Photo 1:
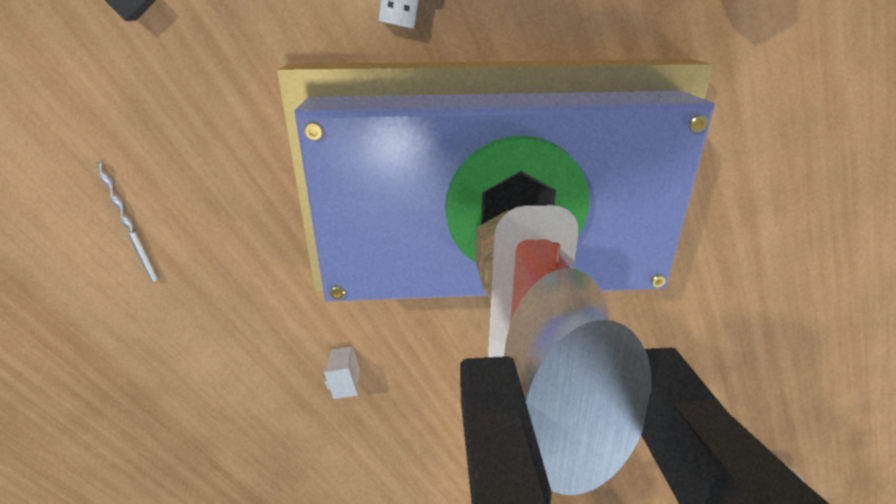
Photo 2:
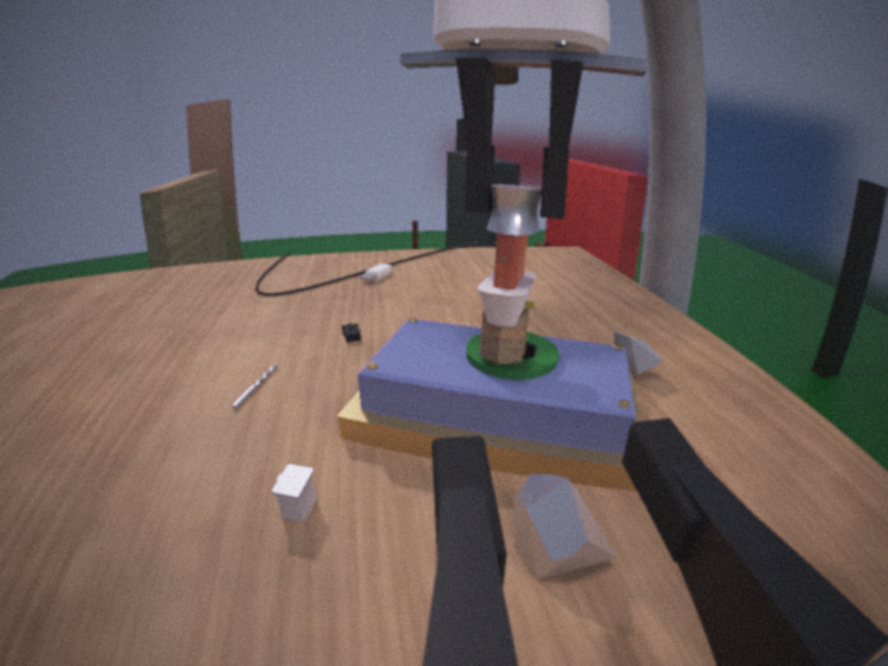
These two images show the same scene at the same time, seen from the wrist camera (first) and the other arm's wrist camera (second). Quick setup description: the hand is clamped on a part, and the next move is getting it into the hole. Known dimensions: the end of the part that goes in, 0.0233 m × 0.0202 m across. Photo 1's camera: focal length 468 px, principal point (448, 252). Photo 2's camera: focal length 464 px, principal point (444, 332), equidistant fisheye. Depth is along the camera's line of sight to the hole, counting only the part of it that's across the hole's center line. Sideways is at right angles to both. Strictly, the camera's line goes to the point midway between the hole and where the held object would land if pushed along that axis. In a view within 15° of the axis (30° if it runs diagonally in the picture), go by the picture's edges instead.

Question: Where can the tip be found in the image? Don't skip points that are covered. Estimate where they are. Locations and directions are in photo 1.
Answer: (505, 242)
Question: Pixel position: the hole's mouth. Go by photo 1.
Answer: (517, 210)
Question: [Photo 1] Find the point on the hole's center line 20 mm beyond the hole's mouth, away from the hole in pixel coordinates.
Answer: (531, 239)
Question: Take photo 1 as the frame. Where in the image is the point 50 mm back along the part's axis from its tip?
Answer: (543, 325)
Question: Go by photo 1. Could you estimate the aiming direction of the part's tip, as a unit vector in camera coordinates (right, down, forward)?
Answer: [-0.07, -0.41, 0.91]
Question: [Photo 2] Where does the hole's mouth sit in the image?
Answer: (512, 348)
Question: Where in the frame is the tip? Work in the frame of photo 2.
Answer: (502, 355)
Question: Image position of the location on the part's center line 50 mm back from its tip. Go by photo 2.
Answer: (511, 252)
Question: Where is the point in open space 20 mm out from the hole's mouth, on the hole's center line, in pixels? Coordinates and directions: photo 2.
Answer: (516, 311)
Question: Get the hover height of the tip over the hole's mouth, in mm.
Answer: 1 mm
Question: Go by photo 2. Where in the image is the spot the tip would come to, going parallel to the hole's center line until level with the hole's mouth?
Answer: (501, 357)
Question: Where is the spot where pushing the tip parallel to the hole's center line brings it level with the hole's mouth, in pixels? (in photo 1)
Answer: (504, 240)
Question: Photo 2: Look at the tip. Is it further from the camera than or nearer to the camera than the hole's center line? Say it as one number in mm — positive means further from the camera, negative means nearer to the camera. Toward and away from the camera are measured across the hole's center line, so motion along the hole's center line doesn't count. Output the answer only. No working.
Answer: -10
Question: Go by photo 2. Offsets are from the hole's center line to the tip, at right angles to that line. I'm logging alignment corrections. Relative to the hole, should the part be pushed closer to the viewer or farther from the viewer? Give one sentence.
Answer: It should be pushed farther from the viewer.
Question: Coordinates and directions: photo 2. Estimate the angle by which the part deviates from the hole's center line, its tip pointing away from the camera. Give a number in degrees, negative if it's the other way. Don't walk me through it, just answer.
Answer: -5
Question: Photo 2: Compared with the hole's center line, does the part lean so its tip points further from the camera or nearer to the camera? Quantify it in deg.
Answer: nearer, 5 degrees
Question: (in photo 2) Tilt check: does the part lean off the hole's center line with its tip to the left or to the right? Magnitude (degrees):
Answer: left, 1 degree
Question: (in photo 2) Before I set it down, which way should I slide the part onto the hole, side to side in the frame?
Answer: Right
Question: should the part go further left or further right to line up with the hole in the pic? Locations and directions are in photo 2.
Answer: further right
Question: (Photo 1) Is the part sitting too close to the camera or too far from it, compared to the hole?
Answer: Too far
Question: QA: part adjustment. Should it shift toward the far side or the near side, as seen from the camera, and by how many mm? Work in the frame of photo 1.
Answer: Near side, 9 mm
